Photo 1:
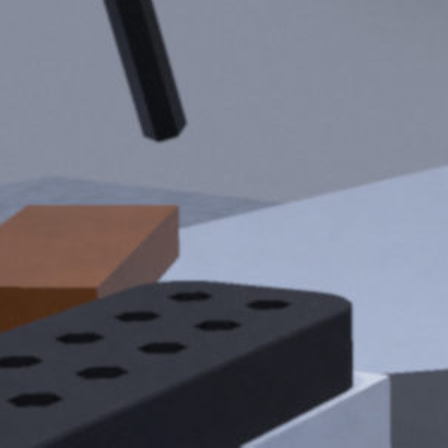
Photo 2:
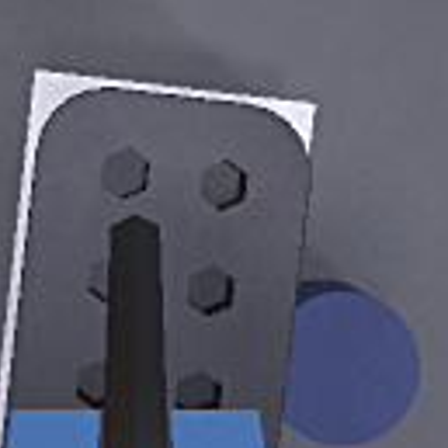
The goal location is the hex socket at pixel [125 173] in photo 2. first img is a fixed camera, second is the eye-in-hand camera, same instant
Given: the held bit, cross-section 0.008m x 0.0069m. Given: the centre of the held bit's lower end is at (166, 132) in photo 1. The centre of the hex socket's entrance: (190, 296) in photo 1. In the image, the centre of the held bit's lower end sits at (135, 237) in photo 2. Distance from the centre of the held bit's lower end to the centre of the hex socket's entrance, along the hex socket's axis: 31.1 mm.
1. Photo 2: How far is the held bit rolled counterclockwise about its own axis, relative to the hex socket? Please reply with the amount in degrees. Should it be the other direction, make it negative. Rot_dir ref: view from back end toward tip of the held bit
+7.6
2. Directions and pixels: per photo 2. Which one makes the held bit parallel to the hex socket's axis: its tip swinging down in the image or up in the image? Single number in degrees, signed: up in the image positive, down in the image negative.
-23.9
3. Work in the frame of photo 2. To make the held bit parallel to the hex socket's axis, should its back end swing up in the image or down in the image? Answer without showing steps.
up
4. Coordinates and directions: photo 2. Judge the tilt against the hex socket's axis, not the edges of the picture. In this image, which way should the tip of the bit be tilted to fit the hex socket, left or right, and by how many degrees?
Left, 3.1 degrees
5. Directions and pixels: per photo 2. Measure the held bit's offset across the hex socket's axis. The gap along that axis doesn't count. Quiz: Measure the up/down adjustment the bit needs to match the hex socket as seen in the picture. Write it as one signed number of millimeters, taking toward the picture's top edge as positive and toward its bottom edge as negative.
+7.9 mm
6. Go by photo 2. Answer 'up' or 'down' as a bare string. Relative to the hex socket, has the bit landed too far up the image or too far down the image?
down
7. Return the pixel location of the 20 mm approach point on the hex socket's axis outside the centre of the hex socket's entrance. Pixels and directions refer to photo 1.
(187, 187)
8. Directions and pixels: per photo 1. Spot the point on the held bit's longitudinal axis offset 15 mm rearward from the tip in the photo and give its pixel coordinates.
(144, 58)
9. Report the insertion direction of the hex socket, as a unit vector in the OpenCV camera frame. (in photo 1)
[0.01, 0.99, 0.11]
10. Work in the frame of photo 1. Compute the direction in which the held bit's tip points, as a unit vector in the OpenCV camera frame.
[0.21, 0.86, 0.46]
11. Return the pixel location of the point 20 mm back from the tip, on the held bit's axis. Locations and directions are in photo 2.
(135, 313)
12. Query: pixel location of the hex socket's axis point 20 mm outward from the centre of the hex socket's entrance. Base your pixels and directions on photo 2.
(132, 177)
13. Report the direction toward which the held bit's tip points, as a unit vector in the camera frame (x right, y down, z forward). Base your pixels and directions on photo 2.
[0.00, -0.43, 0.90]
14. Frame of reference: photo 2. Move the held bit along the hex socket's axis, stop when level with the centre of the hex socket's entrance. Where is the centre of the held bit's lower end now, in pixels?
(123, 222)
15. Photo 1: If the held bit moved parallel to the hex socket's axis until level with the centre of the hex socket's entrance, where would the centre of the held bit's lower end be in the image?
(170, 305)
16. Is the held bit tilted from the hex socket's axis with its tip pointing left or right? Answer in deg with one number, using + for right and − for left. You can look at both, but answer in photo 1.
+13.0
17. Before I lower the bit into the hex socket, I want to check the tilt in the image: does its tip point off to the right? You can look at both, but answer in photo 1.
Yes
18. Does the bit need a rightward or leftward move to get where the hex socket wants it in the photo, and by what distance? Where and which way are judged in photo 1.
Rightward, 3.7 mm
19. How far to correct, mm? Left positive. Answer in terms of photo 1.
-3.7 mm
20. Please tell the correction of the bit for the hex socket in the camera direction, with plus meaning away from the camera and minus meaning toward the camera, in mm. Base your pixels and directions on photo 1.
+7.0 mm
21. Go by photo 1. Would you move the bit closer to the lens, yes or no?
No
